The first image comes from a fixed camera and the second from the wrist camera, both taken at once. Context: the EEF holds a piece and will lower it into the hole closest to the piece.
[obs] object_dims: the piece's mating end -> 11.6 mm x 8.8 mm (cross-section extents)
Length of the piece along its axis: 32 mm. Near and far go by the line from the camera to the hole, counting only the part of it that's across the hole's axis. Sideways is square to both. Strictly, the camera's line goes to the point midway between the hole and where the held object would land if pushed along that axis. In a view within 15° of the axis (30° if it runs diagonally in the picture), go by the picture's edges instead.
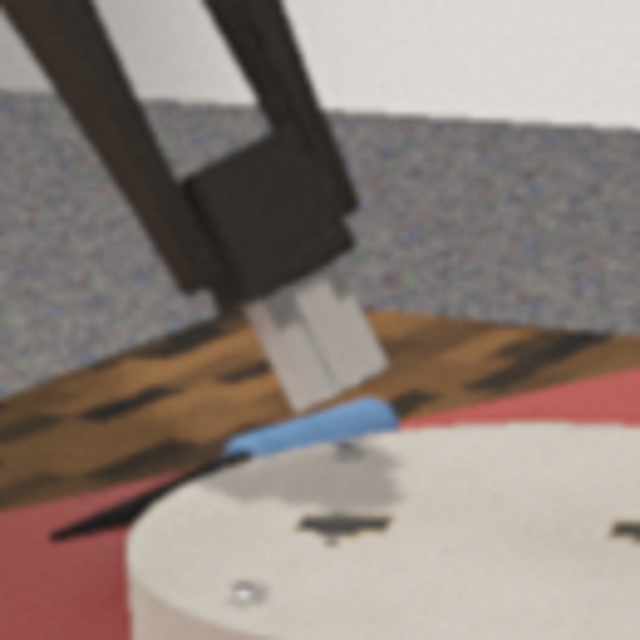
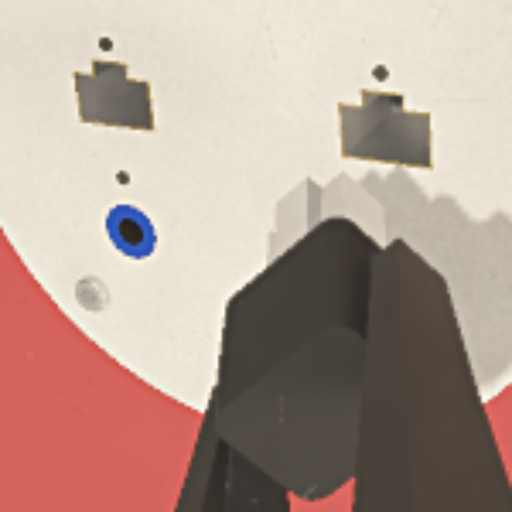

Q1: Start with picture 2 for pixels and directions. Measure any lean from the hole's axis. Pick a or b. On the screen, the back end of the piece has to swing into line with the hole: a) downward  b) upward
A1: b

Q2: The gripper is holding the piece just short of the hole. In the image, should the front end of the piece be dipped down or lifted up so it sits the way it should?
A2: down

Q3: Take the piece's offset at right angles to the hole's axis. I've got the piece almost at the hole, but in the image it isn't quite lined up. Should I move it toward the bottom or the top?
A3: top

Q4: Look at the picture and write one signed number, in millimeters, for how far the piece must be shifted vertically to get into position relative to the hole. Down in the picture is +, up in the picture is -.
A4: -2.2 mm

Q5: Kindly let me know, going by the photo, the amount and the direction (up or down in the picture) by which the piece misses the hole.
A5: Down, 2.2 mm

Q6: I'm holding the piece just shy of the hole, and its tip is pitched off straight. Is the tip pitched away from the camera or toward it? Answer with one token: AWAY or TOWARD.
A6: AWAY

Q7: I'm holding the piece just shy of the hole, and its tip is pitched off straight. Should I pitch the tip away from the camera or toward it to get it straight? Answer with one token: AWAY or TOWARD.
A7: TOWARD

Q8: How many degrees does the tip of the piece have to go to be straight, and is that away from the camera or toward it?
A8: 15°, toward the camera

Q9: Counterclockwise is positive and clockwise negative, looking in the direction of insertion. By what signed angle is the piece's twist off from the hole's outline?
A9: +38°

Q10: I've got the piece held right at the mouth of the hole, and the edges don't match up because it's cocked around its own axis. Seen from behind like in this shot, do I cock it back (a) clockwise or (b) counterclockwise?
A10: a

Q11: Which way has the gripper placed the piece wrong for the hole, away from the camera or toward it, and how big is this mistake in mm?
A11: Away from the camera, 2.0 mm.

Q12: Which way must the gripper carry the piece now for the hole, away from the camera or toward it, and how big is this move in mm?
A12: Toward the camera, 2.0 mm.

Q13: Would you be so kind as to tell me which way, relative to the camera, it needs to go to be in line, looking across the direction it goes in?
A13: Toward the camera
